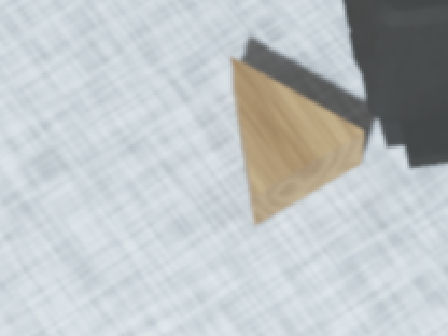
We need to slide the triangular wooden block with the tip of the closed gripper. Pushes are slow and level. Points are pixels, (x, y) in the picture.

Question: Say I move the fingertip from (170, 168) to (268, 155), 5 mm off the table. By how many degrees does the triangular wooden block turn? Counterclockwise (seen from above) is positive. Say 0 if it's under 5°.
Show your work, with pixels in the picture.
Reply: In the picture, it goes mostly right.
The center of mass is at (282, 143). Projected to the push's height, it's at (282, 152).
The push's line passes through the center of mass.
Pushing right, through the center of mass, slides it with almost no turn.
Answer: 0
